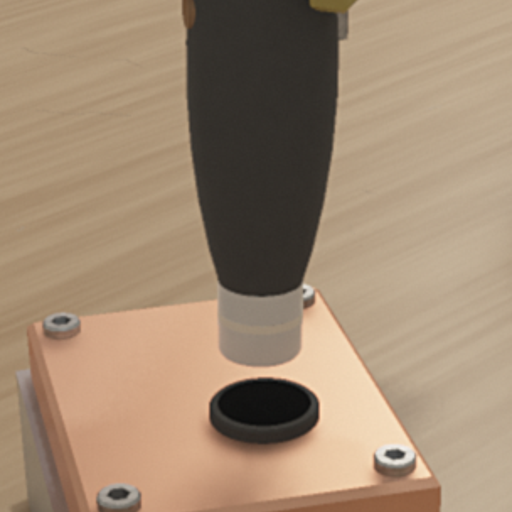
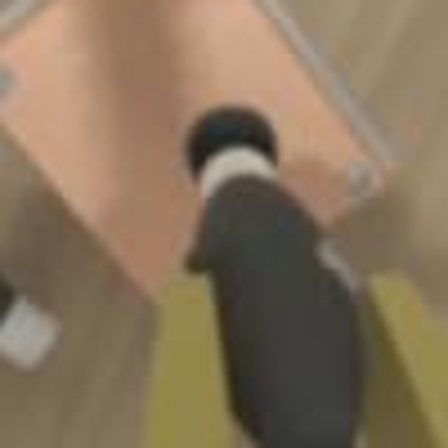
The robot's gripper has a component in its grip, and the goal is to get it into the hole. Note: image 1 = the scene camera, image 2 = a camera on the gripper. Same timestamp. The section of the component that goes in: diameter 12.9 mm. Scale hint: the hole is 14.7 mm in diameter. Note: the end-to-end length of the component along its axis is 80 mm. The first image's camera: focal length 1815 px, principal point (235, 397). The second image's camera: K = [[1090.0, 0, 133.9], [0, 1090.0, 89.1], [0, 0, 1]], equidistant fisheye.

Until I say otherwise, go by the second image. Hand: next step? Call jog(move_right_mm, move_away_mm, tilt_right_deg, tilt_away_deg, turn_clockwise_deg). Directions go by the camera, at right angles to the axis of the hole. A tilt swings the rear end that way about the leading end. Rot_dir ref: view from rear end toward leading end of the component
jog(0.2, -1.7, -1, 2, 0)
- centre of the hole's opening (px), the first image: (264, 402)
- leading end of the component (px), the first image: (260, 349)
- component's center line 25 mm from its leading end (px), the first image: (261, 195)
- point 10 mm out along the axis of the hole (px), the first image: (263, 345)
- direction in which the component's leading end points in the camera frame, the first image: [0.00, 0.88, 0.47]
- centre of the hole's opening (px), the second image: (232, 153)
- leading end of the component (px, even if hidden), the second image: (238, 183)
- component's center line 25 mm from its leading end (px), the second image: (254, 239)
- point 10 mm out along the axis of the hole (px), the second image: (237, 173)
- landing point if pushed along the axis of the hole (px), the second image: (233, 161)
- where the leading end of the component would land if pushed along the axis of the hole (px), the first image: (261, 407)
